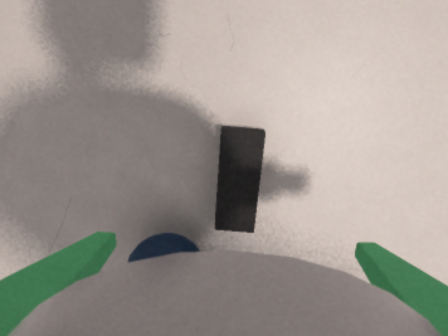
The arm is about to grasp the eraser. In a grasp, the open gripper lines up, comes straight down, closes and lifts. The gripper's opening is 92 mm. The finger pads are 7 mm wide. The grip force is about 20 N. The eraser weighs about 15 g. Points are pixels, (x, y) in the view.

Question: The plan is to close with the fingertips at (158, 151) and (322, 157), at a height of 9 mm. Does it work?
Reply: Yes.
